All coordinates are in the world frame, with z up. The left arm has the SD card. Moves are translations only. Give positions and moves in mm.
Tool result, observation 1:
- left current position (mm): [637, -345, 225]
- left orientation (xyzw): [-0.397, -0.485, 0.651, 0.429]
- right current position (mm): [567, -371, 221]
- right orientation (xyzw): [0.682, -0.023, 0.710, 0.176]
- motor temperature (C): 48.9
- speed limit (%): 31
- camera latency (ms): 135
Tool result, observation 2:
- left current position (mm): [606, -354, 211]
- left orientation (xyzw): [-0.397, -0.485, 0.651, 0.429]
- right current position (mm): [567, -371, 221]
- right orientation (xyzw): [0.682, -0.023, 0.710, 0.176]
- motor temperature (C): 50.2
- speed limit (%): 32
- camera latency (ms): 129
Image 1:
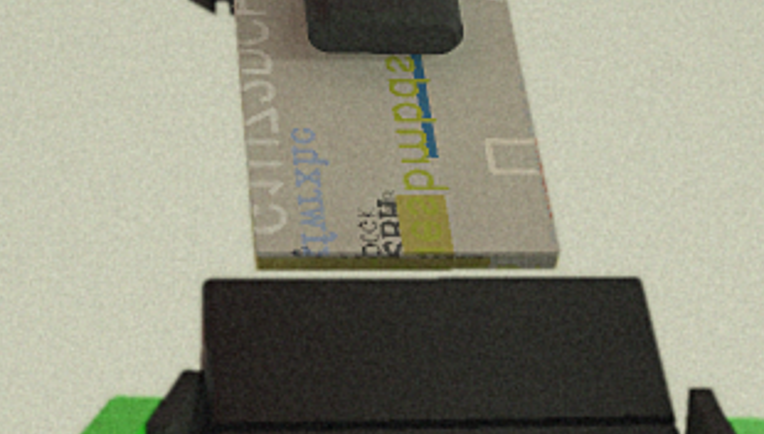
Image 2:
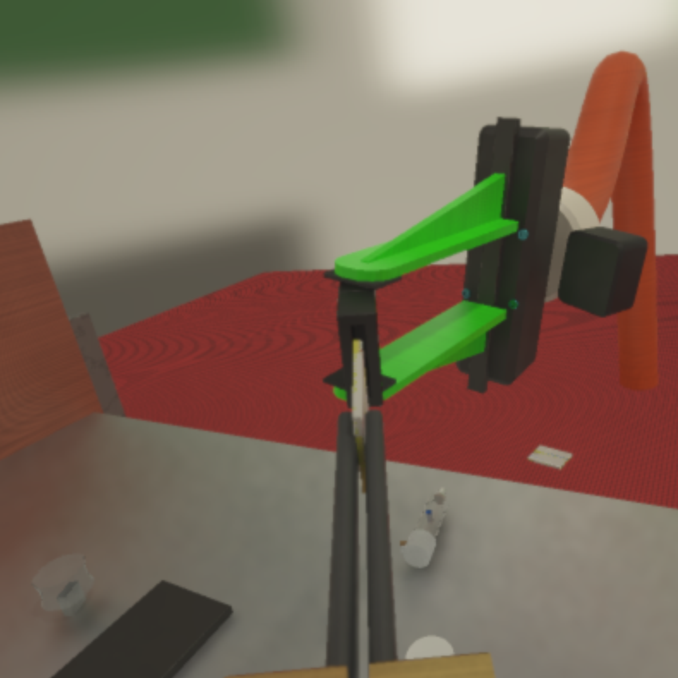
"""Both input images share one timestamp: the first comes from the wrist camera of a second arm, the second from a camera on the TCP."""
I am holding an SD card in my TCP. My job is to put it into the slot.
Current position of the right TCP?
[567, -371, 221]
